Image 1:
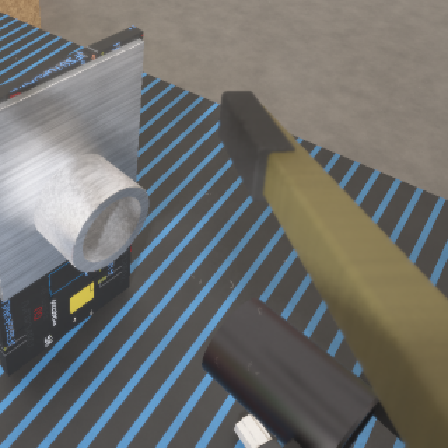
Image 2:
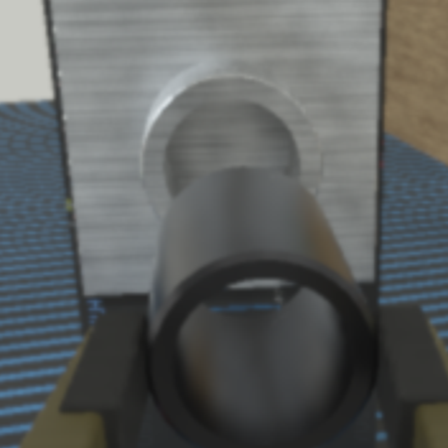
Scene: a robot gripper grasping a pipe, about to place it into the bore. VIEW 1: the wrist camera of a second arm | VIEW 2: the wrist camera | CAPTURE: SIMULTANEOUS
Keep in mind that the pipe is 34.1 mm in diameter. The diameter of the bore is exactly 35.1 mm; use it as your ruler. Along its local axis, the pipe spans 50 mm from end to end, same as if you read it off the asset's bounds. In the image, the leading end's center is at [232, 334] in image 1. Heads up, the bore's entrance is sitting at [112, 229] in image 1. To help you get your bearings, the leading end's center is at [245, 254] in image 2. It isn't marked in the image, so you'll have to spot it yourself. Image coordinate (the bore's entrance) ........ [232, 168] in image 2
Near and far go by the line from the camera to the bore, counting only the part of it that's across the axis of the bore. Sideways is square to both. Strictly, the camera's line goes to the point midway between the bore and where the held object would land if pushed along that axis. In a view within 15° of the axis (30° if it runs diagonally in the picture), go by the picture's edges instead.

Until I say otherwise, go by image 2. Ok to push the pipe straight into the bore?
Yes. It's lined up and straight, so slide it straight in.
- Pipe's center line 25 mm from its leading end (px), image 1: [287, 382]
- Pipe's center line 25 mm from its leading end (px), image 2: [253, 301]
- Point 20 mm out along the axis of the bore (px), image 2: [235, 188]
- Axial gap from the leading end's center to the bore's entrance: 68.1 mm
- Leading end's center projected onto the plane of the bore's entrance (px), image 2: [231, 168]
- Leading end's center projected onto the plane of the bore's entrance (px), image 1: [112, 230]
